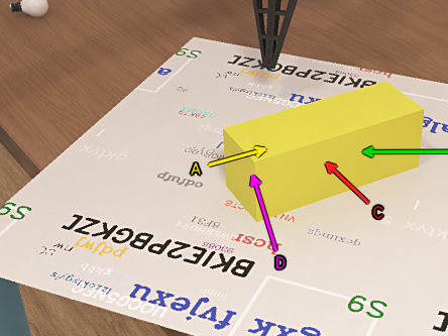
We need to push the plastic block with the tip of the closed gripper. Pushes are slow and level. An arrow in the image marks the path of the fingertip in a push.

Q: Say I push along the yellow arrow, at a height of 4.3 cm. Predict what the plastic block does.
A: It slides along with almost no turn.

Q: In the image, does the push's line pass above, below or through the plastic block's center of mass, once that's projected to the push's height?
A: Through it

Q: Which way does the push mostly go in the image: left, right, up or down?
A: right

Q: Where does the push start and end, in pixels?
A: From [209, 164] to [264, 149]
